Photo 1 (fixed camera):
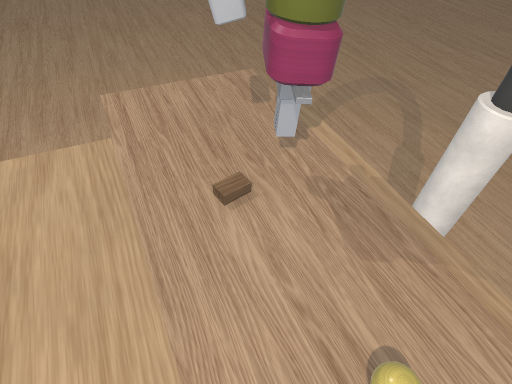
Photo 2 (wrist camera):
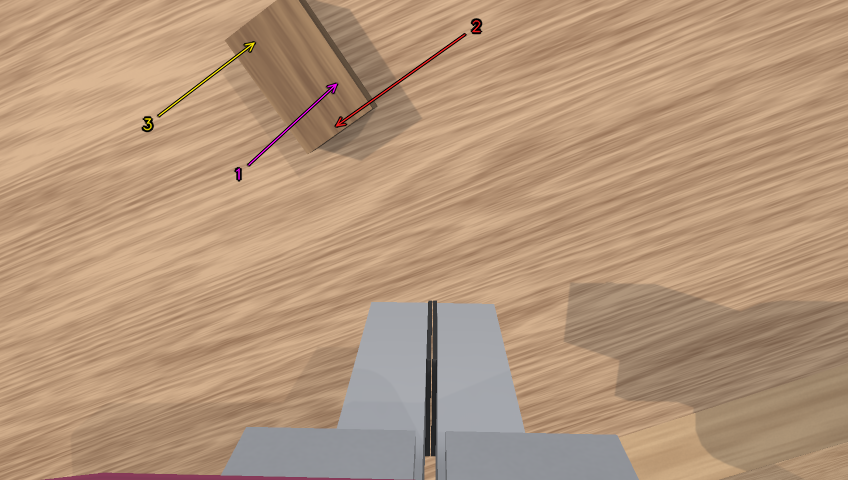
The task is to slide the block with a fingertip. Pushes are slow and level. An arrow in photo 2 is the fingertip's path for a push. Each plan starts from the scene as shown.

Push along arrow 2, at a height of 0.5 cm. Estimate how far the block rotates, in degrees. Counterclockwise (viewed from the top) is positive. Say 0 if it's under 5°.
-52

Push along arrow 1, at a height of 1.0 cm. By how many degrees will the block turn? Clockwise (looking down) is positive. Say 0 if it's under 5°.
-56
